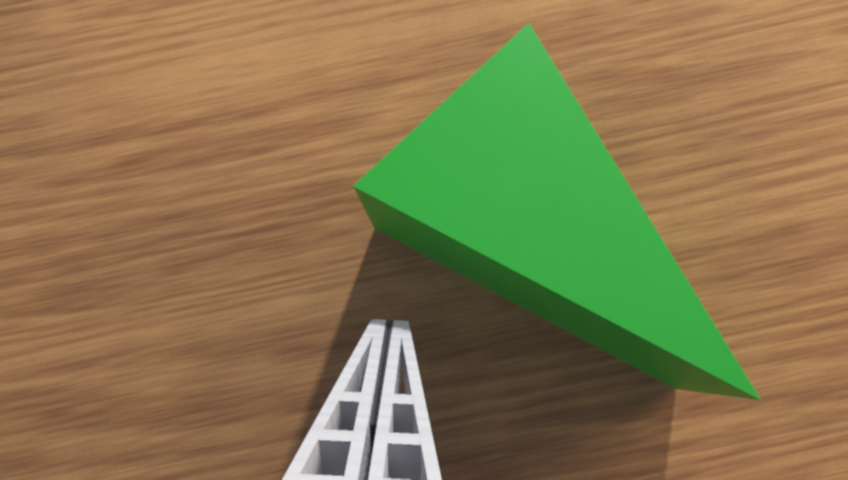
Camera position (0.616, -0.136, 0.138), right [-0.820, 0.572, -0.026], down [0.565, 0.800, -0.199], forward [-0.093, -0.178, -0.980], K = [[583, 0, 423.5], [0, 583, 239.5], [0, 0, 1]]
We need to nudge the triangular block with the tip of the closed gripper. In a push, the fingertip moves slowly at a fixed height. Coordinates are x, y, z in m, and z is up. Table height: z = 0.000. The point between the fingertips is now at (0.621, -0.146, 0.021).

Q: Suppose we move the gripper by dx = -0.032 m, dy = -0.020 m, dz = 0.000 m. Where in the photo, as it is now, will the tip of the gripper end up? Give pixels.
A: (463, 165)

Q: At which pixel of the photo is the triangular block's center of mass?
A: (526, 217)

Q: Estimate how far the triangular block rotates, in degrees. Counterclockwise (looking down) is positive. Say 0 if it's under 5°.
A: -31
